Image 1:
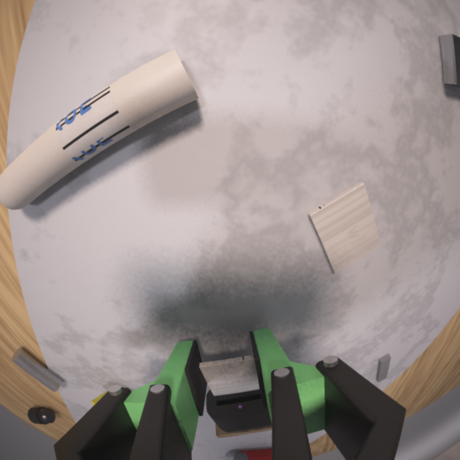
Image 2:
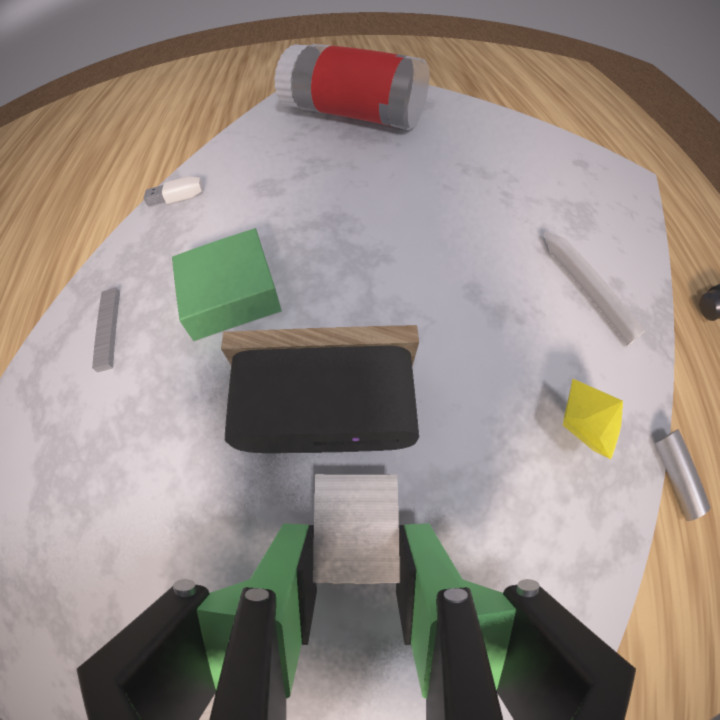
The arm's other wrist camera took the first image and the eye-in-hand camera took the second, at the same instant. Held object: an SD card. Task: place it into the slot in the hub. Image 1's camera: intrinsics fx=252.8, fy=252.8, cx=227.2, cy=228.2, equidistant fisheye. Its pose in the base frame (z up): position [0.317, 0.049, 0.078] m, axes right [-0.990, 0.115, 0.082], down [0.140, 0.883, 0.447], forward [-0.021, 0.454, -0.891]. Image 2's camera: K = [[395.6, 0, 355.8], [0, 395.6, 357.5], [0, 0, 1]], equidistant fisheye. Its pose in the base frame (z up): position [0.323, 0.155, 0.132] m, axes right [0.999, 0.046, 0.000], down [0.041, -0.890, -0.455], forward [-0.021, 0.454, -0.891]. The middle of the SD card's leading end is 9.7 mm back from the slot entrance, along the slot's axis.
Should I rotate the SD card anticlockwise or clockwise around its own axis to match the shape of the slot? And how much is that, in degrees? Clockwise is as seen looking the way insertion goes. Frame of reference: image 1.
0°

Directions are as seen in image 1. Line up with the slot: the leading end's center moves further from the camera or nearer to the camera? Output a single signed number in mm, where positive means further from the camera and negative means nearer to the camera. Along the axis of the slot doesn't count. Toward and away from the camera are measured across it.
-0.8

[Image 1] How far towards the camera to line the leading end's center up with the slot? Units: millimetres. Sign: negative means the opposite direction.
+0.8

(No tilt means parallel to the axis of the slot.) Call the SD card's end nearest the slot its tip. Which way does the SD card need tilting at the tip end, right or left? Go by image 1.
Right

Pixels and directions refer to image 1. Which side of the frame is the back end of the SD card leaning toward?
Right
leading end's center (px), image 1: (236,391)
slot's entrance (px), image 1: (239,399)
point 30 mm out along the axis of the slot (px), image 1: (228,375)
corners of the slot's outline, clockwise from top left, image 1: (216,400), (261,392), (262,398), (216,405)
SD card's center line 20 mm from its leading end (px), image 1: (230,374)
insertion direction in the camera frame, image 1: [0.20, 0.87, 0.45]
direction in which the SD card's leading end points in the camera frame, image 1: [0.16, 0.88, 0.46]
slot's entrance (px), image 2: (355,442)
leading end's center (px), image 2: (356,474)
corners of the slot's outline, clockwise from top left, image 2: (312,442), (399,439), (397,442), (313,445)
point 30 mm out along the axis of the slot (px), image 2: (359,543)
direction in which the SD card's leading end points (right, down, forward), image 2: [0.00, -0.89, 0.46]
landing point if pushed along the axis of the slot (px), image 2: (355,443)
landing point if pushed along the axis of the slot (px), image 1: (239,398)
